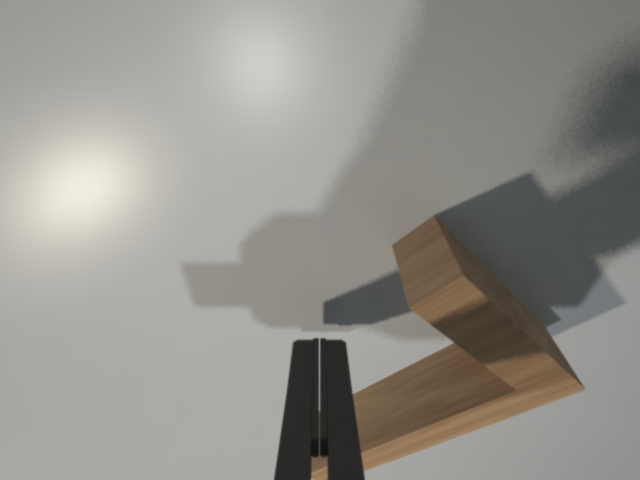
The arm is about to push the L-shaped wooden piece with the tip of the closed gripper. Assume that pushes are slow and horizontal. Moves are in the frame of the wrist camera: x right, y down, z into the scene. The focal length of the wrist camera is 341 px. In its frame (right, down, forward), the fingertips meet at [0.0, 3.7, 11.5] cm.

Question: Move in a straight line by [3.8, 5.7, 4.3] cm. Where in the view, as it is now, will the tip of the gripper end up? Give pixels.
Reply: [400, 440]

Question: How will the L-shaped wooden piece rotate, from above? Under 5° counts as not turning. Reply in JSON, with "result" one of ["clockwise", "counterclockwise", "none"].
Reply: {"result": "counterclockwise"}

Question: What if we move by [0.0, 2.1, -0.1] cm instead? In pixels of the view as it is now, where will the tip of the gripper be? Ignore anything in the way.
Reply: [319, 411]

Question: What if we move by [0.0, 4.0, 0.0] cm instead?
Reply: [319, 465]

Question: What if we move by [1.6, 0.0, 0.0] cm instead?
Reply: [366, 348]

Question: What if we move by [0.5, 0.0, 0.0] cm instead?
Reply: [335, 348]

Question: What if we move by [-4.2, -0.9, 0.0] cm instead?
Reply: [196, 322]
